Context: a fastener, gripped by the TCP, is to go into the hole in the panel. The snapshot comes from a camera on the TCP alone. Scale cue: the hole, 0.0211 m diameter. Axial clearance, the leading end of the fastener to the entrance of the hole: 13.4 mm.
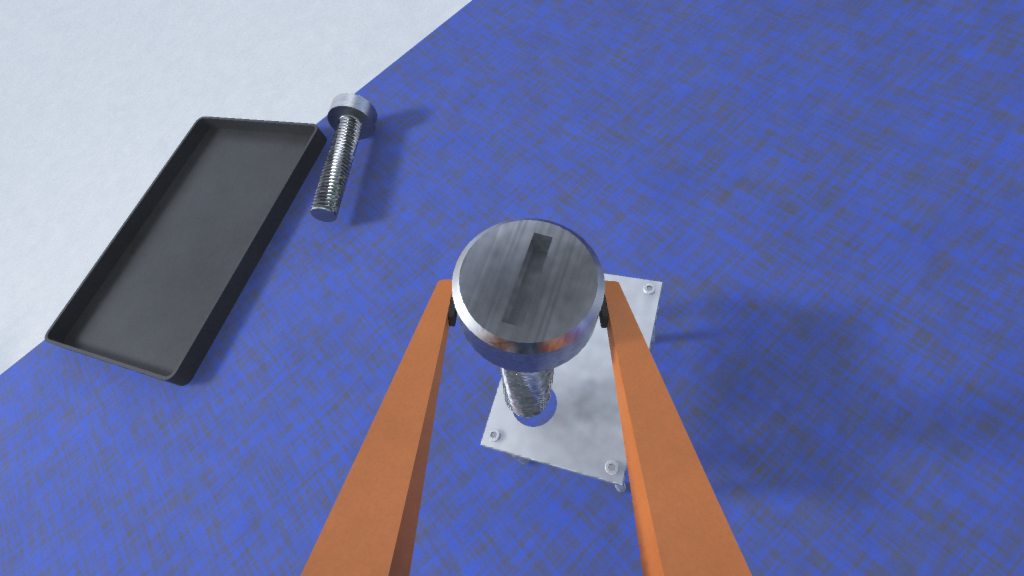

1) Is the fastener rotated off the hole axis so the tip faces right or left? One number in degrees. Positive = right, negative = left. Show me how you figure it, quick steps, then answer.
Tip at (527,395)
50 mm back along its center line: (527,357)
If it were straight, that would be at (496,355)
The difference has a component of 30.0 px right
At about 2.8 px/mm, that's 30.0 / 2.8 = 10.7 mm
Its rear end leans asin(10.7 / 50) = 12° that way, so its tip points left
Final answer: -12

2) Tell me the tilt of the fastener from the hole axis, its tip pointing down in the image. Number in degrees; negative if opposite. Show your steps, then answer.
Tip at (527,395)
50 mm back along its center line: (527,357)
If it were straight, that would be at (496,355)
The difference has a component of 2.8 px down in the image
At about 2.72 px/mm, that's 2.8 / 2.72 = 1.0 mm
Its rear end leans asin(1.0 / 50) = 1° that way, so its tip points up in the image
Final answer: -1

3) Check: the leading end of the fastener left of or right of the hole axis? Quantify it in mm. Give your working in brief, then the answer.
Tip at (527,395), hole at (534,403)
Gap along the axis ≈ 13.4 mm
Pushed straight in, it lands at (533,403)
Its miss has a component of 0.6 px left
Scale that way ≈ 2.16 px/mm
Offset = 0.6 / 2.16 = 0.3 mm
Final answer: 0.3 mm left

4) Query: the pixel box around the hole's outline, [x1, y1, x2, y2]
[511, 381, 556, 426]

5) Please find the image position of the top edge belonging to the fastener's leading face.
(526,375)

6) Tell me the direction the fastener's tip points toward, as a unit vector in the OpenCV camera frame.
[0.02, 0.45, 0.89]

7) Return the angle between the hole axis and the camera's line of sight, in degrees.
19

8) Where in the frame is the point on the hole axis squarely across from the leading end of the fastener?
(527,395)
